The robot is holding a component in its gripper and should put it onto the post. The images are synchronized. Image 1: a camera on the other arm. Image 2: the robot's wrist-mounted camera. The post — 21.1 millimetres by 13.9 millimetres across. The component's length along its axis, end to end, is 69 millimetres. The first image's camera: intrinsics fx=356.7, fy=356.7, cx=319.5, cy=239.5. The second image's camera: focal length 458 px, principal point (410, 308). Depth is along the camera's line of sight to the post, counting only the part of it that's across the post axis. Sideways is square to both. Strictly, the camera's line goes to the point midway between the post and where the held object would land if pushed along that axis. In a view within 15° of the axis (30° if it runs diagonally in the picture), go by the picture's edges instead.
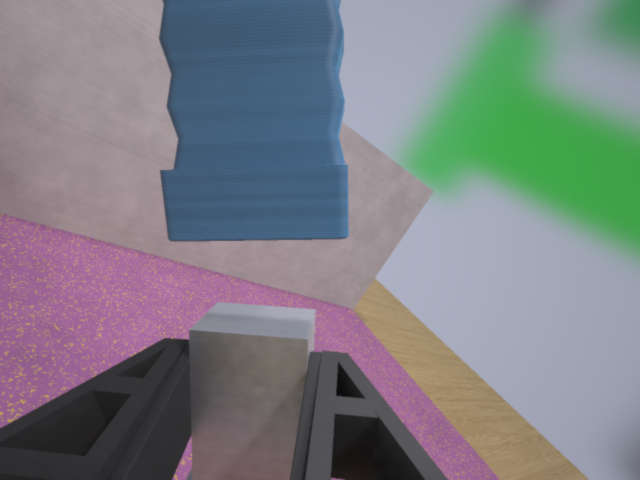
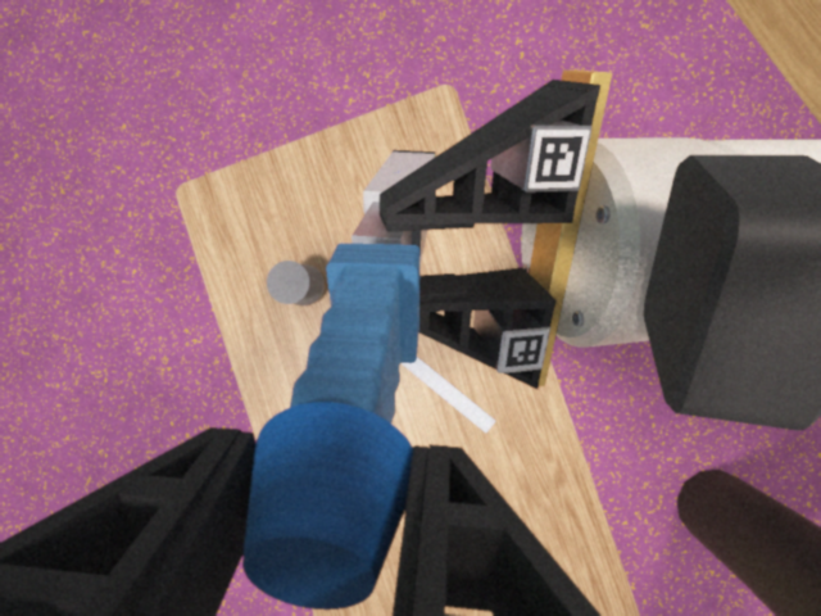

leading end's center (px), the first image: (268, 228)
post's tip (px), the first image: (257, 318)
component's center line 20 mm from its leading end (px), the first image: (261, 106)
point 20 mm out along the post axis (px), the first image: (259, 215)
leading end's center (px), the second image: (379, 293)
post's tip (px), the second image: (376, 271)
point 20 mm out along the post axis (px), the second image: (363, 304)
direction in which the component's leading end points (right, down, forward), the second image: [0.07, -0.54, 0.84]
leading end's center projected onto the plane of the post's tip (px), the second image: (390, 264)
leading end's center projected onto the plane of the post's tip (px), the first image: (267, 328)

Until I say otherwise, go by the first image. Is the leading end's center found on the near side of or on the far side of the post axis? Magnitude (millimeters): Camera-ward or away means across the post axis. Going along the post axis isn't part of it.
4 mm to the near side

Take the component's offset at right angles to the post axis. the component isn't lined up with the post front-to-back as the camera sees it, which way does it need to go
back, away from the camera

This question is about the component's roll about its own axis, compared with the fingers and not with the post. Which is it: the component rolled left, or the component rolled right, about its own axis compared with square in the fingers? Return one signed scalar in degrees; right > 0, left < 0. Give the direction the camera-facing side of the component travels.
0

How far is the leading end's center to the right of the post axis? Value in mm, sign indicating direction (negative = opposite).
2

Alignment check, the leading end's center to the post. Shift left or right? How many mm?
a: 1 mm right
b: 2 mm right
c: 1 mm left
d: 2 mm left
d

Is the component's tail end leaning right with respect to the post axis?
no

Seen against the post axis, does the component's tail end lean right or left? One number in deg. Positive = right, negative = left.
-4
